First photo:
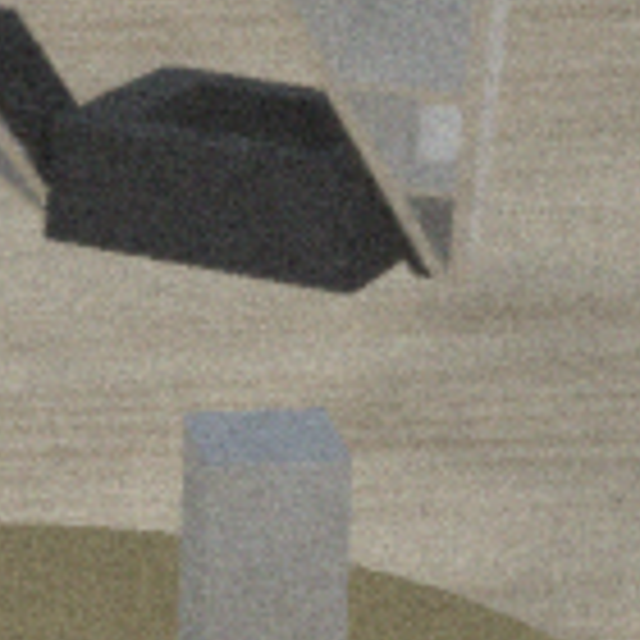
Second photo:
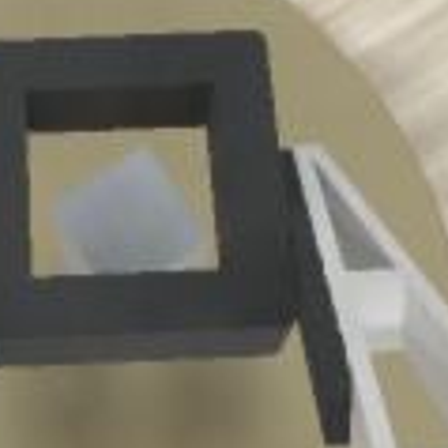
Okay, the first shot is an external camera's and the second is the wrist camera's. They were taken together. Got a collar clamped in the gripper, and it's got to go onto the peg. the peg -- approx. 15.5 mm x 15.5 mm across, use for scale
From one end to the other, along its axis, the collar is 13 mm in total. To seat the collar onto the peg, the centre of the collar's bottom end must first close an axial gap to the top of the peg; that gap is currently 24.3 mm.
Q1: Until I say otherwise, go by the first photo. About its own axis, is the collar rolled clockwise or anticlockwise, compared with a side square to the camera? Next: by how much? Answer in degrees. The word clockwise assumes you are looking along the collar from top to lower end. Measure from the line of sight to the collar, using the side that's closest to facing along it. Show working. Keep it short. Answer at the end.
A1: Across its lower end, its midline runs from (98, 207) to (405, 262)
Square to the camera, that would run from (87, 218) to (413, 250)
So it's rolled about 18° clockwise
So: Clockwise, 18°
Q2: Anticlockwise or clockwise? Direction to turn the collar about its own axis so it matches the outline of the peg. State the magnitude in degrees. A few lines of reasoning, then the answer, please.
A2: Across its lower end, its midline runs from (98, 207) to (405, 262)
Matched to the peg, that would run from (88, 226) to (409, 241)
So it's rolled about 30° clockwise
So: Anticlockwise, 30°
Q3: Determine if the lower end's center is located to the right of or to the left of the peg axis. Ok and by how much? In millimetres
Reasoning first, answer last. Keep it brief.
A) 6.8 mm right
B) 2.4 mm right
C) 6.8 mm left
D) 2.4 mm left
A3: Lower end at (249, 234), peg at (266, 436)
Gap along the axis ≈ 24.3 mm
Pushed straight on, it lands at (243, 449)
Its miss has a component of 22.6 px to the left
Scale that way ≈ 9.44 px/mm
Offset = 22.6 / 9.44 = 2.4 mm
So: D
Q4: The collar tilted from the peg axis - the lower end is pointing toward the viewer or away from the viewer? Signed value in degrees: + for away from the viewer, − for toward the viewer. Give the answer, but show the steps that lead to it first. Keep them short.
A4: If it were straight, the collar would be seen about 71° from end-on
It's seen about 76° from end-on
Its top leans 76 - 71 = 5° away from the viewer, so its lower end points toward the viewer
So: -5
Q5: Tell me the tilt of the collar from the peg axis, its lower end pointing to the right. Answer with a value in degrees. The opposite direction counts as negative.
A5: -4
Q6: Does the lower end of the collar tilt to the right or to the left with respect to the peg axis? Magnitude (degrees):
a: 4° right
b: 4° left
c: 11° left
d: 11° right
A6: b
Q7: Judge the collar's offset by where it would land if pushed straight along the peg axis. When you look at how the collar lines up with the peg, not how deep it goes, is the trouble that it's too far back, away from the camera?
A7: No
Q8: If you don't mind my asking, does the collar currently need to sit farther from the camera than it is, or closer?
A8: farther
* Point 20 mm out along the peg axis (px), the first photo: (272, 260)
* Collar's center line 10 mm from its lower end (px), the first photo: (259, 141)
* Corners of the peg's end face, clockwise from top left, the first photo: (183, 413), (324, 407), (352, 459), (207, 465)
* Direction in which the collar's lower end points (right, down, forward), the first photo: [-0.06, 0.95, 0.31]
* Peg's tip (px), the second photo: (129, 222)
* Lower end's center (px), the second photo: (122, 215)
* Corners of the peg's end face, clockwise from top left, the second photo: (49, 206), (145, 144), (211, 238), (113, 303)
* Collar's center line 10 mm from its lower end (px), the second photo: (124, 185)
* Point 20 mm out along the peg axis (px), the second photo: (127, 184)
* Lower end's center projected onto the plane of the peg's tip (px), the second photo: (124, 257)
